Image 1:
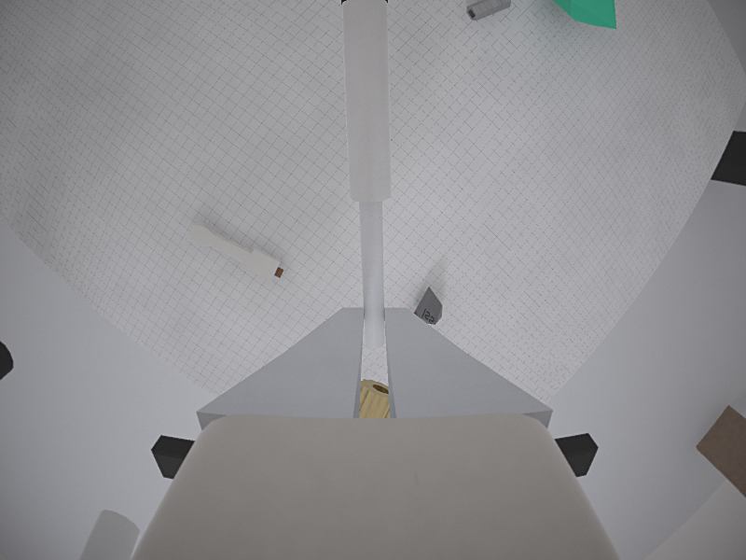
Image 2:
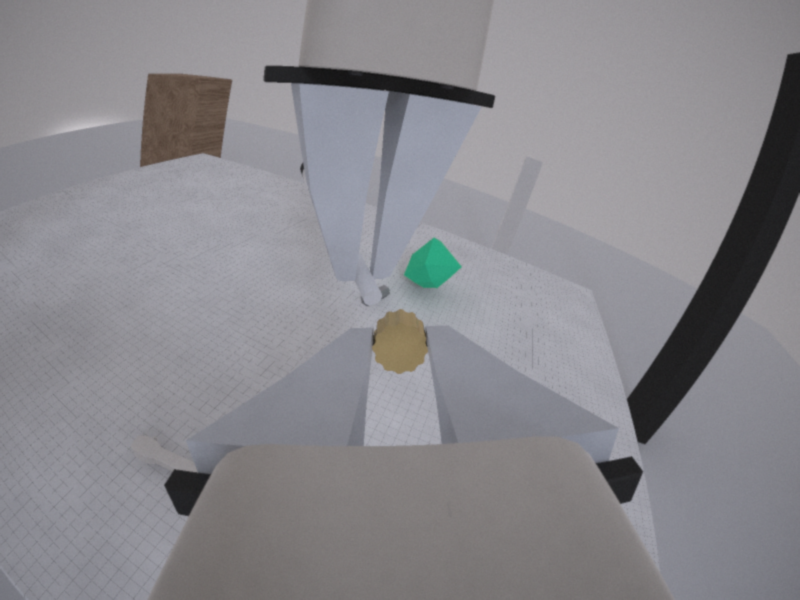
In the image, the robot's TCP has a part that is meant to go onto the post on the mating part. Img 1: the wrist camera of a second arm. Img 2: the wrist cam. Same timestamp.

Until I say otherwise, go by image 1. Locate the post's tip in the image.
(374, 342)

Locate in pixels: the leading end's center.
(381, 389)

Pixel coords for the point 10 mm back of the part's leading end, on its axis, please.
(372, 408)

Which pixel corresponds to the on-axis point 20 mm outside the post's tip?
(376, 378)

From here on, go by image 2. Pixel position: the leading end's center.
(399, 333)

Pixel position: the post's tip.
(372, 298)

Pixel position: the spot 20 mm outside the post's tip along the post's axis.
(389, 332)

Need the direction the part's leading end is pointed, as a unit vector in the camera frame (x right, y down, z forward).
[-0.01, -0.30, 0.95]

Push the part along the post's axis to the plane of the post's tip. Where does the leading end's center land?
(378, 292)

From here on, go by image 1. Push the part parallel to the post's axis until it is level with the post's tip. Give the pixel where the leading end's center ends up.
(380, 346)

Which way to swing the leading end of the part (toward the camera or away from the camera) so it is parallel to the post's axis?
toward

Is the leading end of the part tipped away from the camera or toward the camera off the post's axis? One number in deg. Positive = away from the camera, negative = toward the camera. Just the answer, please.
24.7

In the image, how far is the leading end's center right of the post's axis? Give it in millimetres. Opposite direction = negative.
2.1

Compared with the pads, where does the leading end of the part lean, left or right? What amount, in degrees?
0.0°

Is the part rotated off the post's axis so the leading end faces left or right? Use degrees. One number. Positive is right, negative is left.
24.3

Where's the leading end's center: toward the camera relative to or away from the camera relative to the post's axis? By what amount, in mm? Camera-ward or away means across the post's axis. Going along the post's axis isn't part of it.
2.9 mm toward

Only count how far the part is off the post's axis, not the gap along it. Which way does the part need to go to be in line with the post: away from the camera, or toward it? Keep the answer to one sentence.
It needs to go away from the camera.

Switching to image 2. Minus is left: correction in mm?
-3.3 mm
